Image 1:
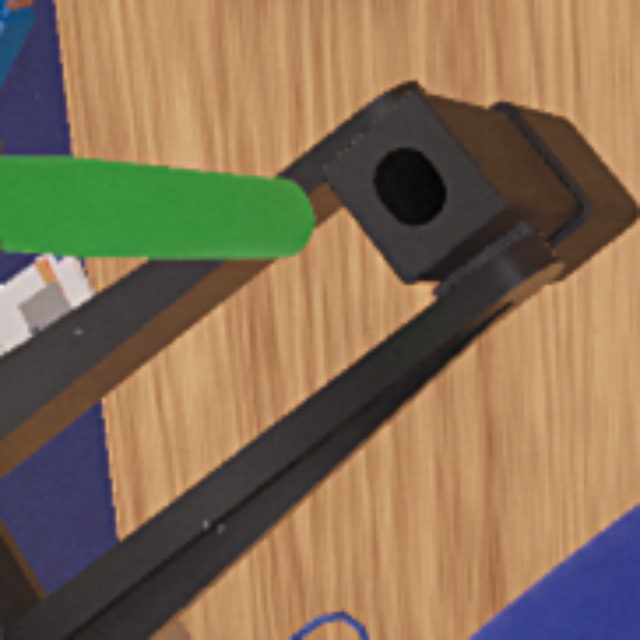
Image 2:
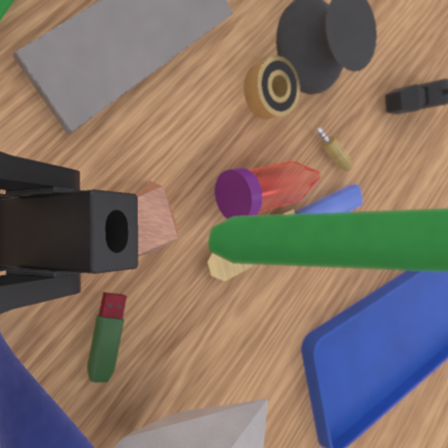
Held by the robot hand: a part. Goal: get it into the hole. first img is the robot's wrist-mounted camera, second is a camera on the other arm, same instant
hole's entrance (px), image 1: [409, 186]
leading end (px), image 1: [297, 219]
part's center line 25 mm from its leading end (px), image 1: [188, 213]
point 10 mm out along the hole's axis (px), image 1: [379, 184]
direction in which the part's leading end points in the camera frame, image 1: [0.47, 0.04, 0.88]
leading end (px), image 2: [213, 239]
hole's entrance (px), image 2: [117, 231]
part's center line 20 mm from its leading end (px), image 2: [336, 239]
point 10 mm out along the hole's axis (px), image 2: [152, 231]
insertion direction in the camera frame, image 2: [-0.78, 0.01, 0.63]
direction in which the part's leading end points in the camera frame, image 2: [-0.78, 0.02, 0.62]
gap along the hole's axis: 27.2 mm
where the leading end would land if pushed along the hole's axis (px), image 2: [102, 238]
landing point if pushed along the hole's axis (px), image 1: [388, 221]
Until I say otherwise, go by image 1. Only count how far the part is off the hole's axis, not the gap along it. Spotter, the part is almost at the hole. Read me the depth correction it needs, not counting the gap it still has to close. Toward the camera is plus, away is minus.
+2.4 mm
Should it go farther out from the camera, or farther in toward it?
Farther in toward the camera, 2.4 mm.
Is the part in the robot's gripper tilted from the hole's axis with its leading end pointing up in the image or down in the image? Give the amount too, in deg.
1 deg down
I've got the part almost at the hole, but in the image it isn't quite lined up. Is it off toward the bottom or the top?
bottom
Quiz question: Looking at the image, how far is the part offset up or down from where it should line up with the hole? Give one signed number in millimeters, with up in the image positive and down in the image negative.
-4.4 mm
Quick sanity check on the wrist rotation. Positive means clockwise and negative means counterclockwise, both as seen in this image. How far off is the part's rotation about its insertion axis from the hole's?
25°
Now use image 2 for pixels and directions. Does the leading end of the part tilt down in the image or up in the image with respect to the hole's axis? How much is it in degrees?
0 deg
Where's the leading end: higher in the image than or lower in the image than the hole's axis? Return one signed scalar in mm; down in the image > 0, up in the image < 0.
1.7
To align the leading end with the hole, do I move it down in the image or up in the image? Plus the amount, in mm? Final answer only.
1.7 mm up
